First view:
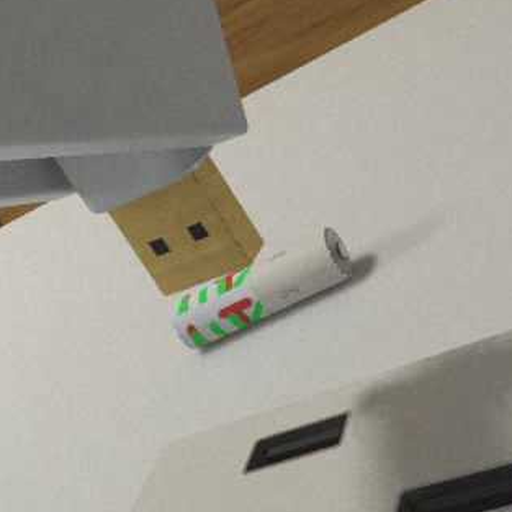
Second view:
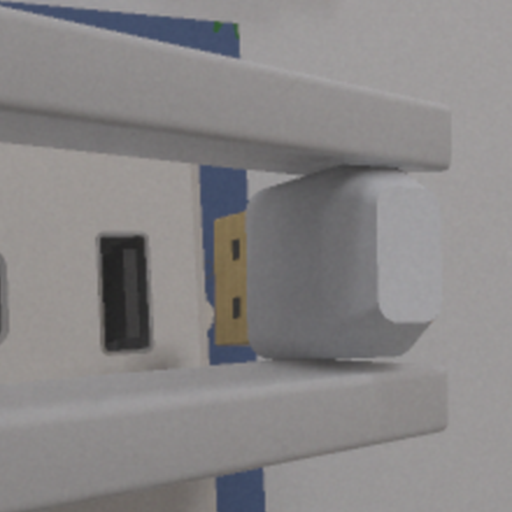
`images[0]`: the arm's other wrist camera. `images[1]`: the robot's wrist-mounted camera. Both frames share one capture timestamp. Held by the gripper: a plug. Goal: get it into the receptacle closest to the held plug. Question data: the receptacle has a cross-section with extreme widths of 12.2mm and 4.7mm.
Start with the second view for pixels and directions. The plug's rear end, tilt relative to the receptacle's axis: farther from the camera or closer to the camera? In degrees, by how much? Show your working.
Tip at (236, 282)
30 mm back along its center line: (384, 258)
If it were straight, that would be at (382, 249)
The difference has a component of 0.1 px closer to the camera
At about 11.72 px/mm, that's 0.1 / 11.72 = 0.0 mm
Its rear end leans asin(0.0 / 30) = 0° that way
Answer: 0°
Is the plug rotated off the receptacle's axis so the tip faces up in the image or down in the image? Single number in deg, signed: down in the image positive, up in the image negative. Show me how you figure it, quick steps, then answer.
Tip at (236, 282)
30 mm back along its center line: (384, 258)
If it were straight, that would be at (382, 249)
The difference has a component of 9.2 px down in the image
At about 13.17 px/mm, that's 9.2 / 13.17 = 0.7 mm
Its rear end leans asin(0.7 / 30) = 1° that way, so its tip points up in the image
Answer: -1
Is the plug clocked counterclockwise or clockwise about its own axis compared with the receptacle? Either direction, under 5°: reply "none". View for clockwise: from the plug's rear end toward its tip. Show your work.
Across its tip, its midline runs from (235, 220) to (237, 345)
Matched to the receptacle, that would run from (233, 220) to (239, 345)
So it's rolled about 2° clockwise
Answer: none
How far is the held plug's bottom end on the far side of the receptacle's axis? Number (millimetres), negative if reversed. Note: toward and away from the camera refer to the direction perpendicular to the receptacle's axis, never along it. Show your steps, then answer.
The second view: tip at (236, 282), receptacle at (125, 292)
The first view: tip at (214, 270), receptacle at (296, 443)
Let g be the gap along the axis, d the offset away from the second view's camera, and s the offset downward in the second view
s ≈ 1.6 mm
In the second view it looks 9.9 mm out along the axis: 0.29 g + 0.96 d - 0.02 s = 9.9
In the first view it looks 19.1 mm out along the axis: 0.87 g + 0.44 d - 0.21 s = 19.1
Solving: g = 20.2 mm, d = 4.2 mm
Answer: 4.2
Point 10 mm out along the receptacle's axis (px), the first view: (246, 372)
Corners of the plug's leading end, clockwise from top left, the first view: (180, 274), (266, 242), (252, 266), (164, 298)
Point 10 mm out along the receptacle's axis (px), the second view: (154, 285)
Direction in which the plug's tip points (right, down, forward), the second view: [-0.58, 0.08, 0.81]
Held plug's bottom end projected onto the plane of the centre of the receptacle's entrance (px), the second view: (168, 297)
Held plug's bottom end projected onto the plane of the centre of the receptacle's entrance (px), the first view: (312, 411)
